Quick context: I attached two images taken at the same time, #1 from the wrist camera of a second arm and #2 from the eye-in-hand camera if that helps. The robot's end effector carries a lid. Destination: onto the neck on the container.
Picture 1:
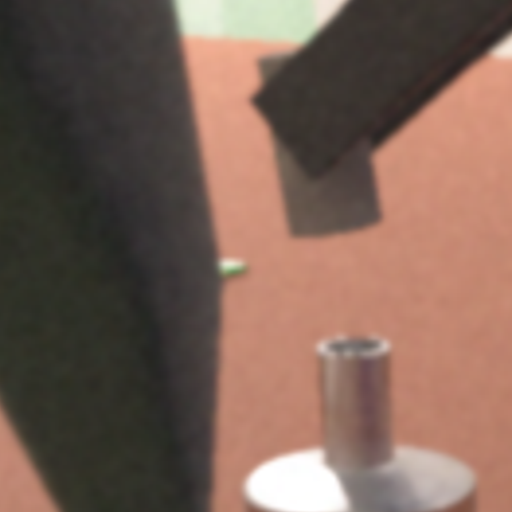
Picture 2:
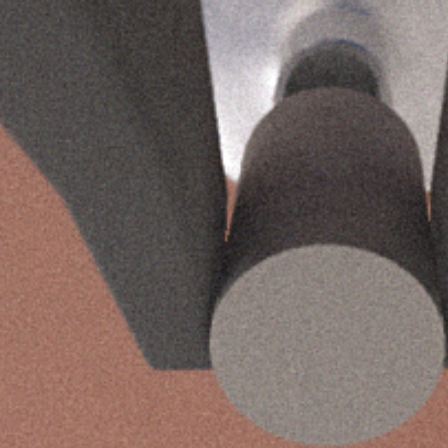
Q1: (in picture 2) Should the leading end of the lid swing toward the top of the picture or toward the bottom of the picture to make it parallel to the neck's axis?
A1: Down
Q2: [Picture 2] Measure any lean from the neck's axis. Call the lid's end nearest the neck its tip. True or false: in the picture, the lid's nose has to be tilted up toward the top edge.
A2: False
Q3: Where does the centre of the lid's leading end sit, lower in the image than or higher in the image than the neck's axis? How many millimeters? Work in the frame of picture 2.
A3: Lower, 1.9 mm
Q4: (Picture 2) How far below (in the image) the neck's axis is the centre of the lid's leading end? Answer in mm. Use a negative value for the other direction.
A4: 1.9
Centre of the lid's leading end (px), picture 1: x=336, y=228
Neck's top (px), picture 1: x=353, y=345
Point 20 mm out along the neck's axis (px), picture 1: x=347, y=222
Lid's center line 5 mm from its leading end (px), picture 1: x=330, y=197
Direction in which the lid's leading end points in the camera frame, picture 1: [0.16, 0.93, 0.34]
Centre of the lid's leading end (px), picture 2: x=331, y=174
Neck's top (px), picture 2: x=332, y=101
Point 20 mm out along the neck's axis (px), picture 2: x=327, y=155
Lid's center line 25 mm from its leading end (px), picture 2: x=327, y=327
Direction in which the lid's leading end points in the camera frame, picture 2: [0.01, -0.57, 0.82]
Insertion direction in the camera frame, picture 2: [0.02, -0.45, 0.89]
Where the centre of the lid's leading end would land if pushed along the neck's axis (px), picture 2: x=335, y=120
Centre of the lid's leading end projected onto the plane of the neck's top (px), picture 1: x=342, y=345
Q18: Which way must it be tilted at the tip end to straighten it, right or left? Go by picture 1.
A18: left
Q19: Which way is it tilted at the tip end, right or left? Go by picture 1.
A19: right
